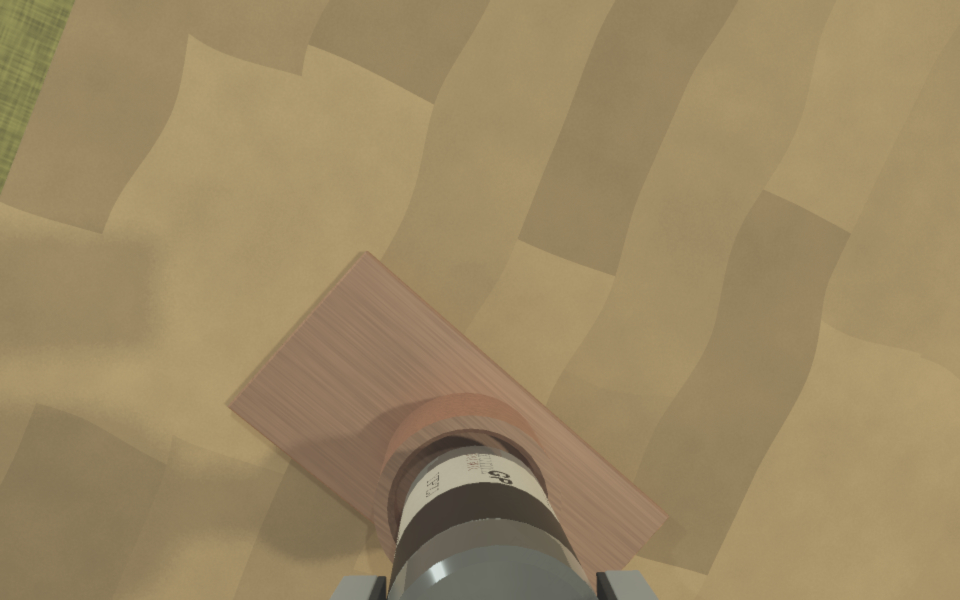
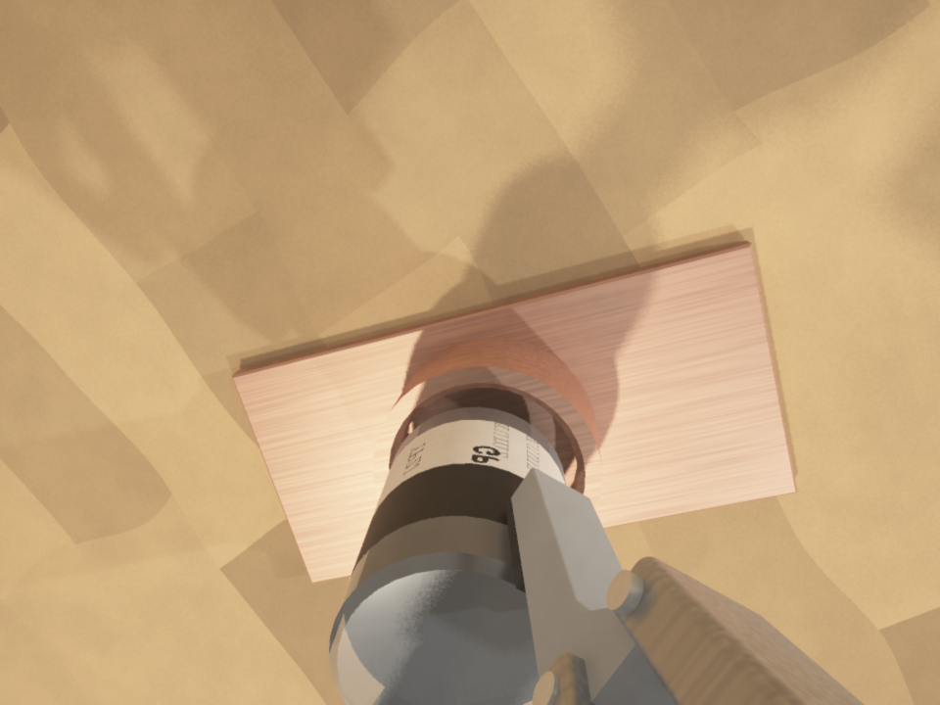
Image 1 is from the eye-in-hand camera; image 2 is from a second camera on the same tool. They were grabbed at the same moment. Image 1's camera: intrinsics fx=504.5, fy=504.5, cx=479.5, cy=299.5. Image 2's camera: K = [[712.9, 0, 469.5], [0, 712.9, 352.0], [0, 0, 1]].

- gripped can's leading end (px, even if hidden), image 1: (475, 515)
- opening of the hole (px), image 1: (468, 507)
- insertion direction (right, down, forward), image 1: [-0.08, -0.08, 0.99]
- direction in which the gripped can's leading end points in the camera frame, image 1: [-0.07, -0.01, 1.00]
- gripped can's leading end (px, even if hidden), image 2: (477, 484)
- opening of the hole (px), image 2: (485, 476)
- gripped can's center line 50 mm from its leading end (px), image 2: (463, 606)
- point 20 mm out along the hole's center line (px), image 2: (477, 513)
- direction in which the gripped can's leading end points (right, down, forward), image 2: [0.07, -0.31, 0.95]
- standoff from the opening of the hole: 3.2 mm
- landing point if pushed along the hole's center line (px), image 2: (478, 479)
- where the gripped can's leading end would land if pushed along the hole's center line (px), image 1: (474, 510)
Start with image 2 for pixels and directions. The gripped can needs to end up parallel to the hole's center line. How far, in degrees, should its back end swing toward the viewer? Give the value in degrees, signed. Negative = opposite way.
+0.9
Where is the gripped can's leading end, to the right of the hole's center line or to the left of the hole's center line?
left
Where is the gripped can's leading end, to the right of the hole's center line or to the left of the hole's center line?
left
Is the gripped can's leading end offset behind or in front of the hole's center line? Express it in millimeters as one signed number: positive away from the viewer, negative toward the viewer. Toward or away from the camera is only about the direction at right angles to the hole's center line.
+1.4
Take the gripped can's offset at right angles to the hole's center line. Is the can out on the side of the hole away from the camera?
Yes
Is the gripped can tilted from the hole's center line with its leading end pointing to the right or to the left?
left
